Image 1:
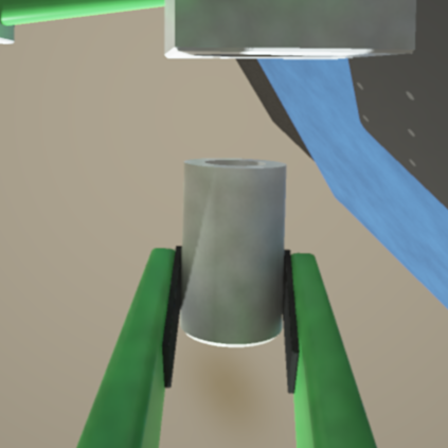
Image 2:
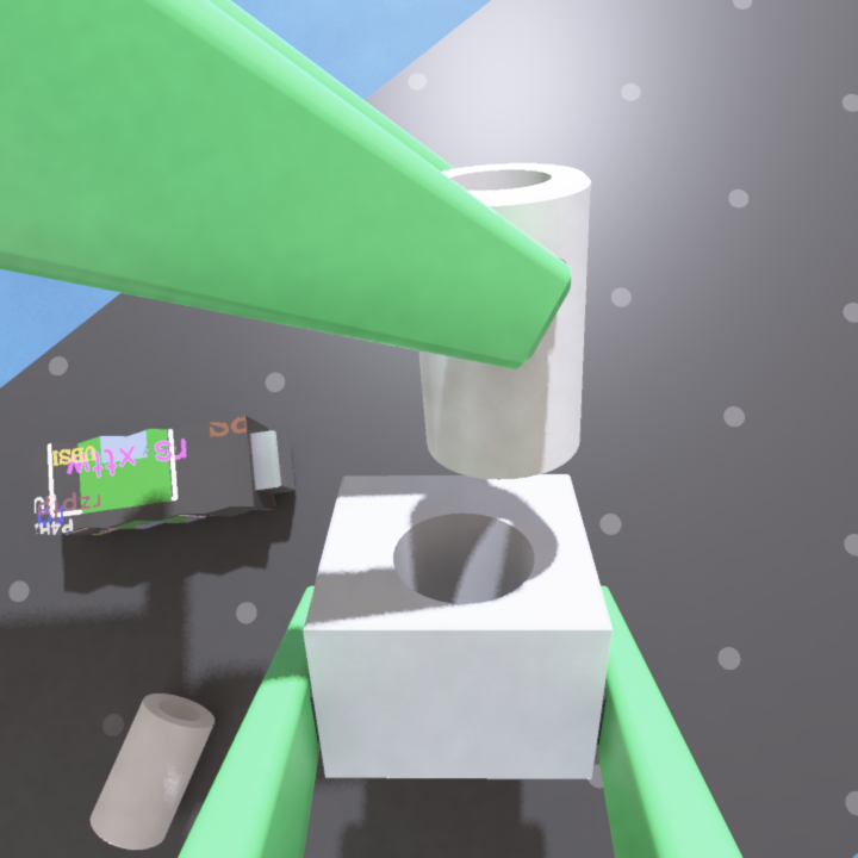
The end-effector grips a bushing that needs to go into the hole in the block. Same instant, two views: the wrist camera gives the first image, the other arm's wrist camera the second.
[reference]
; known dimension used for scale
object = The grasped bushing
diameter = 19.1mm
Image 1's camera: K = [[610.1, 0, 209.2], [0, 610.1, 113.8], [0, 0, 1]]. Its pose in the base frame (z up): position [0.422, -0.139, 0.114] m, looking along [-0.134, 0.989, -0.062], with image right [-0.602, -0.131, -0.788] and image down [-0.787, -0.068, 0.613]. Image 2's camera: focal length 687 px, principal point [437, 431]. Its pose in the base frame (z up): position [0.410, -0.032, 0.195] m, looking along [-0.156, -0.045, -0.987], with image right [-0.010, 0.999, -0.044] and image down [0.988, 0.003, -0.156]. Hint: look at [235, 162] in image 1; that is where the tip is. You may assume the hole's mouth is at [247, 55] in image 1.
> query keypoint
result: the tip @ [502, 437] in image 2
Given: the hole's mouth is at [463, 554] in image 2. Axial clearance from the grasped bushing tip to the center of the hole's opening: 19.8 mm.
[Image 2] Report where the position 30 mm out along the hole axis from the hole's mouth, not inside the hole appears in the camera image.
[463, 358]

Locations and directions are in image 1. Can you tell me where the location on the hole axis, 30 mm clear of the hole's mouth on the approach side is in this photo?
[246, 222]

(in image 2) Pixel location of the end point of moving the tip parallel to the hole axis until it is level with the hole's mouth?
[498, 560]

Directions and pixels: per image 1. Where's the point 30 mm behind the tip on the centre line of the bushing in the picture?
[230, 322]

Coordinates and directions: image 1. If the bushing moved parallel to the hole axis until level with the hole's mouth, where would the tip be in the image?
[236, 56]

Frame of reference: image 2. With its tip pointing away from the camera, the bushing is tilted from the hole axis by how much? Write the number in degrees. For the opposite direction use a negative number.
+2

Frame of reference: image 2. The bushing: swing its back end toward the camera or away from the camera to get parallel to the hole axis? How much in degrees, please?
Away, 2°

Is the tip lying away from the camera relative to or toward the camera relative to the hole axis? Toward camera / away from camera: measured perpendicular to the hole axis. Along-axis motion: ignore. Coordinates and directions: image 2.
Toward

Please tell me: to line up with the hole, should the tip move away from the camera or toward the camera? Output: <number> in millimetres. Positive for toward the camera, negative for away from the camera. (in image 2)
-1

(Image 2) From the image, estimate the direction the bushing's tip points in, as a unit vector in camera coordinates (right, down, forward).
[0.07, 0.86, 0.50]

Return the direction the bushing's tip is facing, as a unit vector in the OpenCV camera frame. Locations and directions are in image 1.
[0.03, -1.00, -0.02]

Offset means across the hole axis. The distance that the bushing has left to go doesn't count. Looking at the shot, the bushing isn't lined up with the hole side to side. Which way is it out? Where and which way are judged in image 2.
Right

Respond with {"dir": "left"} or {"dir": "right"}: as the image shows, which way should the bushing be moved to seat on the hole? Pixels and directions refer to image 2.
{"dir": "left"}
